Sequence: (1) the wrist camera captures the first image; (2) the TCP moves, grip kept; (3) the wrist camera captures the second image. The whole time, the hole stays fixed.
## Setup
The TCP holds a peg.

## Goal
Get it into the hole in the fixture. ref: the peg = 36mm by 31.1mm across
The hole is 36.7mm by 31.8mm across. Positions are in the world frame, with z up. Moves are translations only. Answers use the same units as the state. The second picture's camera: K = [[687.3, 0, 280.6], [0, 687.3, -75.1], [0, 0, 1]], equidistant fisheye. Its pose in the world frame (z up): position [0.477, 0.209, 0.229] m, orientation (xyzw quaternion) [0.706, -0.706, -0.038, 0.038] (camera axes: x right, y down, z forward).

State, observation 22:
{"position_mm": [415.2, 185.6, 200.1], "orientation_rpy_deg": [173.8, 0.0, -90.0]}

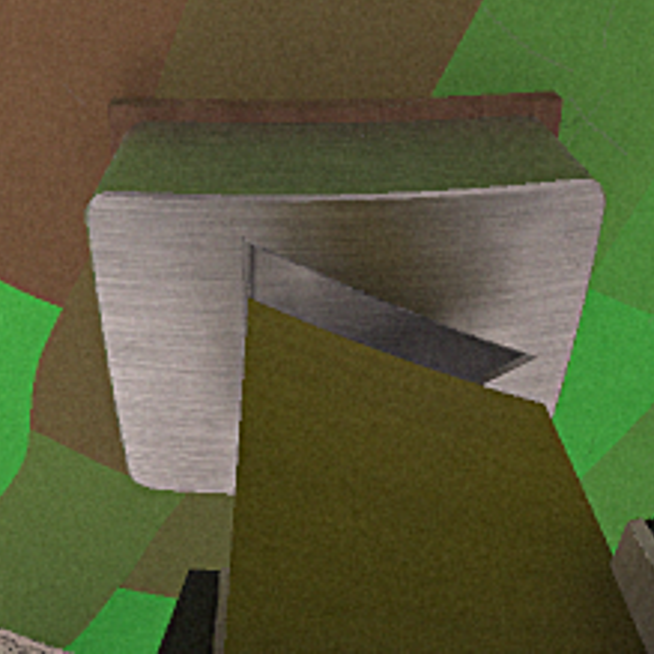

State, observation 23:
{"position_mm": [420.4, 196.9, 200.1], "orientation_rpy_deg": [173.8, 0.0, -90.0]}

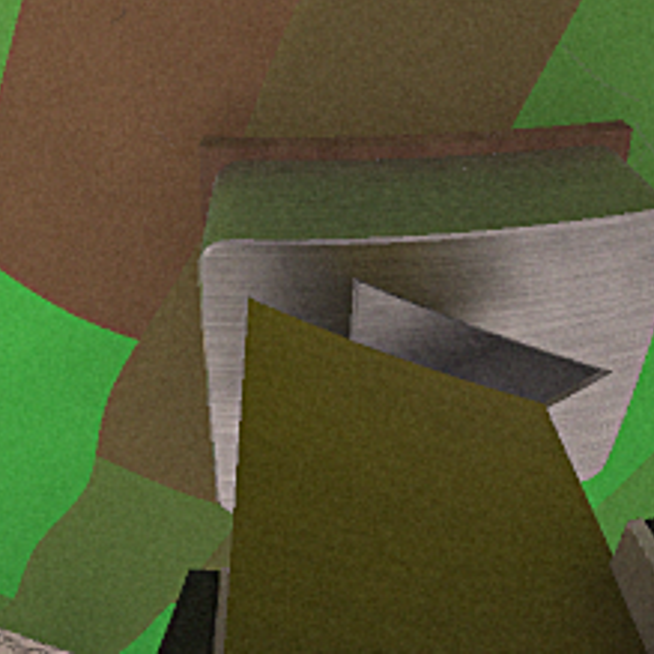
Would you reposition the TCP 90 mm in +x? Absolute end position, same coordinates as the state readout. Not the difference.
[510.4, 196.9, 200.1]
